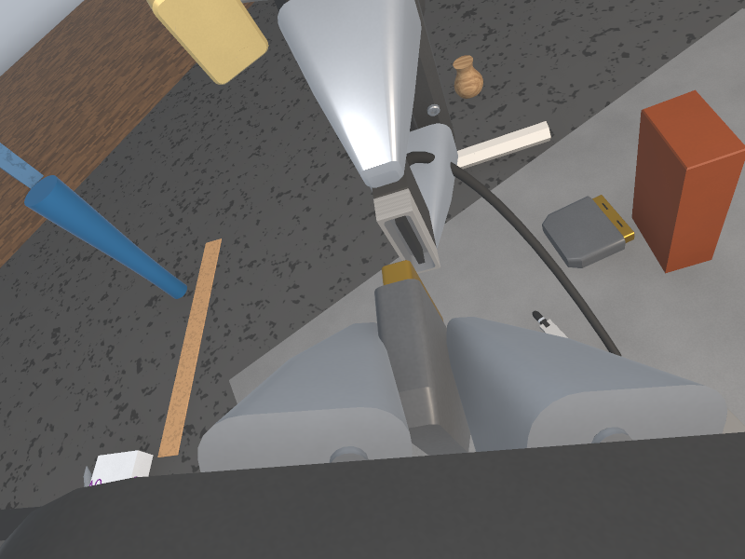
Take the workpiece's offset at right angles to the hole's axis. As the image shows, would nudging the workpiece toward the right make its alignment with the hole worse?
No
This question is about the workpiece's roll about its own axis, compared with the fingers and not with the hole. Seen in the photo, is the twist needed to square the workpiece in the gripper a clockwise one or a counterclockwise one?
It's a clockwise twist.
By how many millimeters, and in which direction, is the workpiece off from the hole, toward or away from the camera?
13.1 mm toward the camera
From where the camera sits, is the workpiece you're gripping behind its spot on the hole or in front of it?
In front
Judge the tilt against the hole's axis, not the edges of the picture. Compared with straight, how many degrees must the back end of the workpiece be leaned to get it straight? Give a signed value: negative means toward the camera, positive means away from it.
+6°
